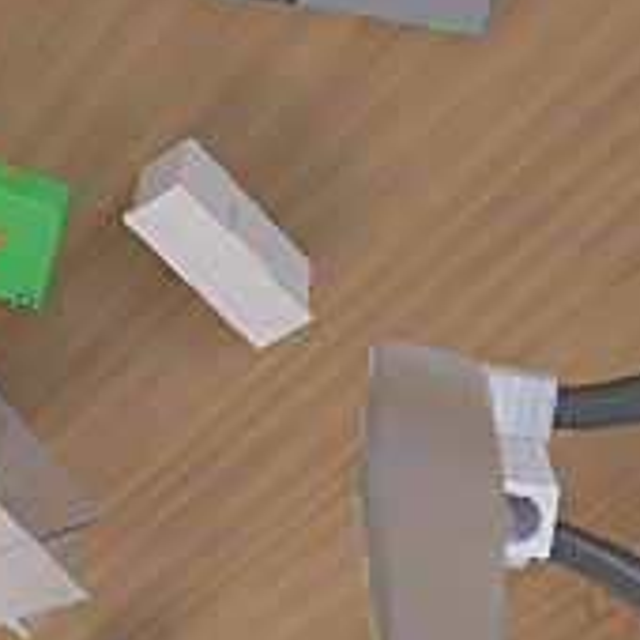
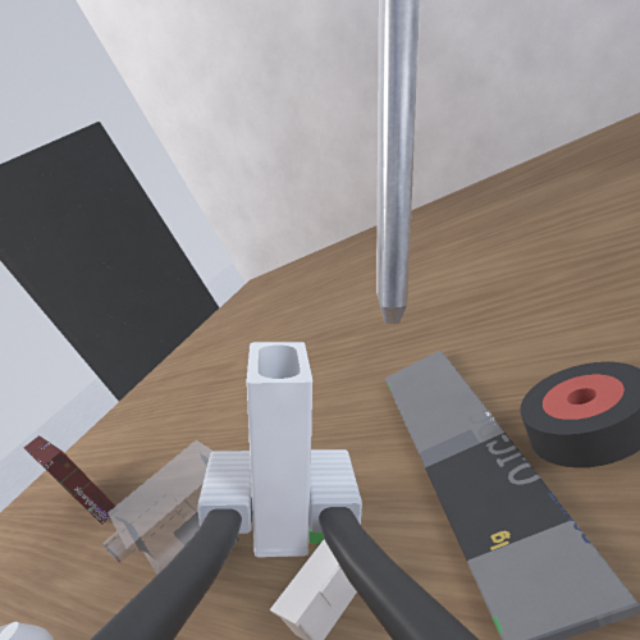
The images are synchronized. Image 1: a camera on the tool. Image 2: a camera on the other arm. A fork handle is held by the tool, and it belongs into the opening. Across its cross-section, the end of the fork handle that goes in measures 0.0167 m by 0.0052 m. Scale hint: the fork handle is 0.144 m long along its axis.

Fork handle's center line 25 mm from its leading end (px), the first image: (430, 417)
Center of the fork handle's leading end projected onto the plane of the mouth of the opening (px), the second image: (388, 342)
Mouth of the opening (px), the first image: (478, 514)
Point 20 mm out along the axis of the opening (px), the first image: (485, 560)
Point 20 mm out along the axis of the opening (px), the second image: (277, 246)

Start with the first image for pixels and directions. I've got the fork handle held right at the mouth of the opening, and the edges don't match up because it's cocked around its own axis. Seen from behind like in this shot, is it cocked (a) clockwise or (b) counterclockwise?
a

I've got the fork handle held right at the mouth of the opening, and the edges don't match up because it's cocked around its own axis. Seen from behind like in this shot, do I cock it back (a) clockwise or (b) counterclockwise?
b
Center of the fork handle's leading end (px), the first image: (429, 359)

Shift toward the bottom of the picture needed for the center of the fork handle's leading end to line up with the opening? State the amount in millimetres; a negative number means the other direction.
24.2

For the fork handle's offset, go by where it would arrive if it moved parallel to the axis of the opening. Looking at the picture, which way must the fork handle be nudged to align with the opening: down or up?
Down
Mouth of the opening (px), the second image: (278, 360)

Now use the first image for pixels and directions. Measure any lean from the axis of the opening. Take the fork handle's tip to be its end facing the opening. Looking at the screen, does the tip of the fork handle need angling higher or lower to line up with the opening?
Lower

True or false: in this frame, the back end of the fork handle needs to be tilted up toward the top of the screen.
True
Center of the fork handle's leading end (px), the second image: (390, 317)

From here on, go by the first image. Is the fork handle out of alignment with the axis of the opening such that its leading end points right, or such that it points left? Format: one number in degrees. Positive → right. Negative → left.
1

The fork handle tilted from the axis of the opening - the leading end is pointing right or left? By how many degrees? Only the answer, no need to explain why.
1° right
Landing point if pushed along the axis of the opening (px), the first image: (428, 351)
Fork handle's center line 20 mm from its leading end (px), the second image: (393, 207)

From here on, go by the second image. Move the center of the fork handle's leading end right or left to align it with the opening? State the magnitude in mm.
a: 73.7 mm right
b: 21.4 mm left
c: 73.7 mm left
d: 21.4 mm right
b

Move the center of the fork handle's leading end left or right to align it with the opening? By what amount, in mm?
21.4 mm left
